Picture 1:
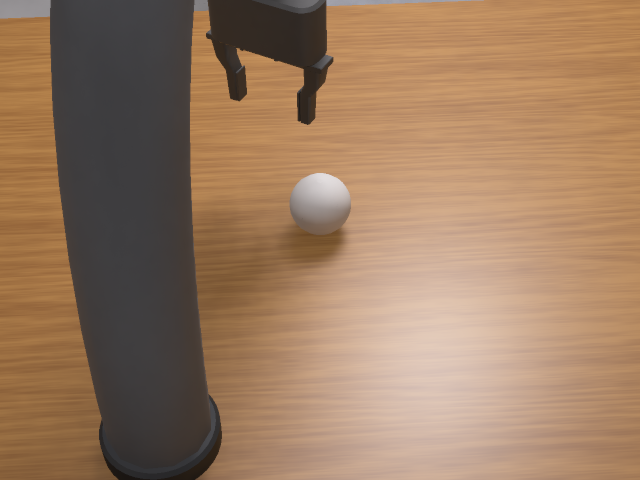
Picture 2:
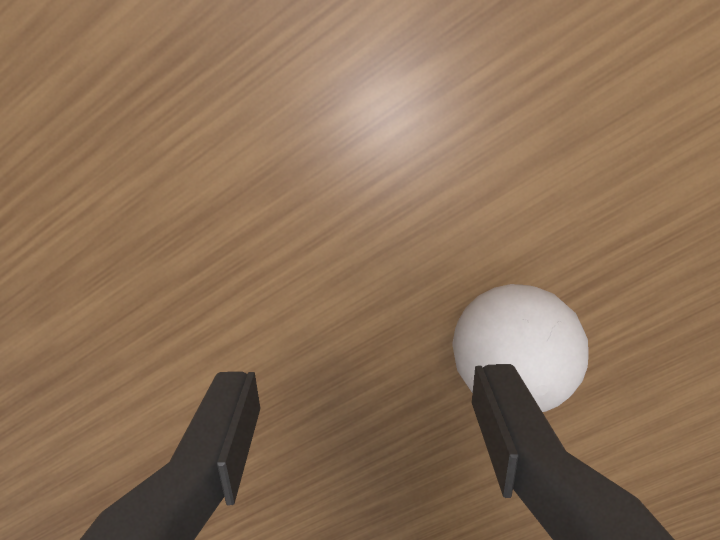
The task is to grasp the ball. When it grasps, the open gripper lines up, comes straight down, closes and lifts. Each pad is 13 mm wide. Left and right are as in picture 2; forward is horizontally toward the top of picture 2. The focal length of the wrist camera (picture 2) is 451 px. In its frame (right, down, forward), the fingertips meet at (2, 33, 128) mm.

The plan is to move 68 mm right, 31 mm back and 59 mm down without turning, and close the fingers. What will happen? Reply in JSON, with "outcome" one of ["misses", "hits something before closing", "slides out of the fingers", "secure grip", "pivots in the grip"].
{"outcome": "secure grip"}
